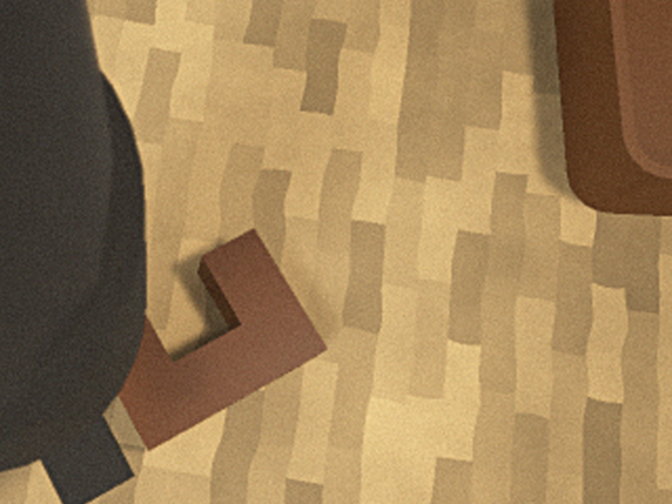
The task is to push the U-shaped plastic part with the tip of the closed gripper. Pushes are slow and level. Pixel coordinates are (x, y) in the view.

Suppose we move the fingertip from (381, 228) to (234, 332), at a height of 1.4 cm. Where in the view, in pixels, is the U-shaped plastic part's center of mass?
(204, 348)

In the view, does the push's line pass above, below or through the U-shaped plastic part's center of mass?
Through it

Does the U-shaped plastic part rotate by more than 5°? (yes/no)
no
